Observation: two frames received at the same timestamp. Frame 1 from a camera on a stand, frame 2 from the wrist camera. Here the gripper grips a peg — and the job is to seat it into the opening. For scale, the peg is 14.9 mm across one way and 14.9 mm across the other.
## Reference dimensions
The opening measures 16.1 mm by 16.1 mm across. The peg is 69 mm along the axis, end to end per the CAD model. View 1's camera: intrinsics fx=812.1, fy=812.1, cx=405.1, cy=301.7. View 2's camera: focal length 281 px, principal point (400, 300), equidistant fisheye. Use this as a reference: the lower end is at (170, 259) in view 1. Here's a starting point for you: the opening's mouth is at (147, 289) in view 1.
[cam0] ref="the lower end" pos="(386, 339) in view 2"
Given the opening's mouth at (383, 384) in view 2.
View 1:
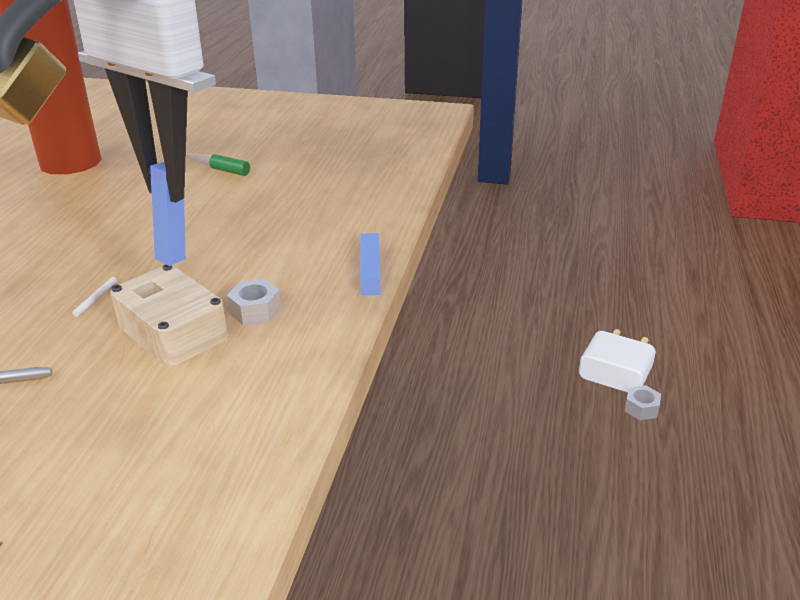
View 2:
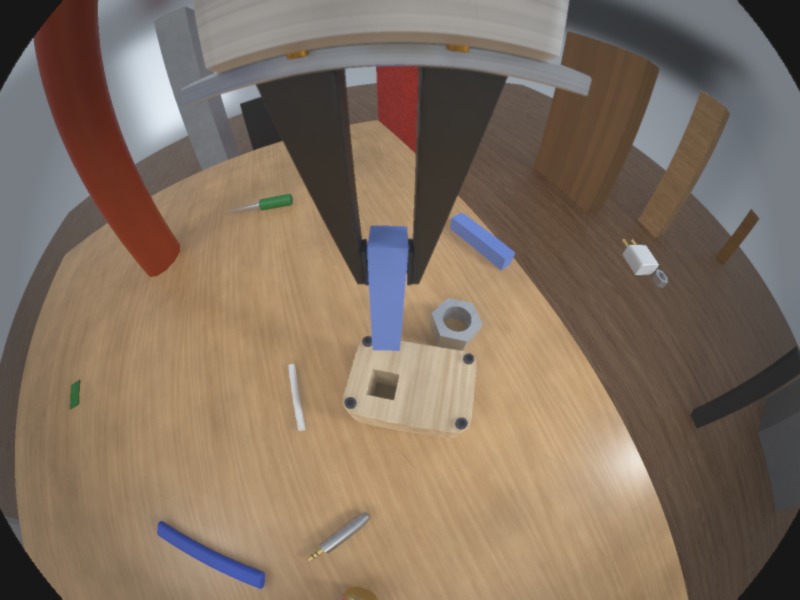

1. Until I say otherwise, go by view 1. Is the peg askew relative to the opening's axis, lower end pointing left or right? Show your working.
Lower end at (170, 259)
50 mm back along its center line: (167, 192)
If it were straight, that would be at (157, 194)
The difference has a component of 10.7 px right
At about 1.55 px/mm, that's 10.7 / 1.55 = 6.9 mm
Its upper end leans asin(6.9 / 50) = 8° that way, so its lower end points left
Answer: left
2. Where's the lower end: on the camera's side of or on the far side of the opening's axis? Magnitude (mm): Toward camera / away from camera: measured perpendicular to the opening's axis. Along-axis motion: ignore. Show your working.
View 1: lower end at (170, 259), opening at (147, 289)
View 2: lower end at (386, 339), opening at (383, 384)
Let g be the gap along the axis, d the offset away from view 1's camera, and s the offset to the right in view 1
s ≈ 19.0 mm
In view 1 it looks 17.8 mm out along the axis: 0.86 g + 0.52 d - 0.01 s = 17.8
In view 2 it looks 6.6 mm across the axis (right is positive): -0.68 d + 0.74 s = 6.6
Solving: g = 14.3 mm, d = 11.0 mm
Answer: far side, 11.0 mm
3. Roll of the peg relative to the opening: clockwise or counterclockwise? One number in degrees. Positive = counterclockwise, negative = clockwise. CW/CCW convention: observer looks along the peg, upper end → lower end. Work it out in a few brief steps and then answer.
Across its lower end, its midline runs from (162, 262) to (178, 255)
Matched to the opening, that would run from (160, 261) to (179, 256)
So it's rolled about 11° counterclockwise
Answer: 11
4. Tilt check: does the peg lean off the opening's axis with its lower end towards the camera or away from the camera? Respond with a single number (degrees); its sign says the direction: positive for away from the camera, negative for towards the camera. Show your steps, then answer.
If it were straight, the peg would be seen about 61° from end-on
It's seen about 63° from end-on
Its upper end leans 63 - 61 = 2° away from the camera, so its lower end points towards the camera
Answer: -2
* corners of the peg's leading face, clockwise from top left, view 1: (154, 258), (171, 252), (185, 259), (169, 266)
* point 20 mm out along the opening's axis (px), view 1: (142, 264)
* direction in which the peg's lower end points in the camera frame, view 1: [-0.11, 0.87, 0.48]
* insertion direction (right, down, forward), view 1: [0.01, 0.83, 0.56]
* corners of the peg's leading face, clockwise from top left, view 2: (373, 328), (399, 329), (399, 350), (372, 350)
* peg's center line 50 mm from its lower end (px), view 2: (387, 272)
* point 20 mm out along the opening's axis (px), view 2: (380, 372)
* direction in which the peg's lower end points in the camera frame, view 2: [-0.04, 0.67, 0.74]
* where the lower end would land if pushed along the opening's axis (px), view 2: (387, 350)
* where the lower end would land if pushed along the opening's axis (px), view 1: (173, 276)
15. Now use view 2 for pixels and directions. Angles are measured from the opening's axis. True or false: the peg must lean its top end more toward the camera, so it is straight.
True
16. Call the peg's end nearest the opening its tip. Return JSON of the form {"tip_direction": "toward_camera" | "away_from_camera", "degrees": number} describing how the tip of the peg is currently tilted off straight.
{"tip_direction": "toward_camera", "degrees": 7}
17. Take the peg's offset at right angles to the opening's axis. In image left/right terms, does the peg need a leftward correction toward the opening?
Yes
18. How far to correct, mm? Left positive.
5.5 mm
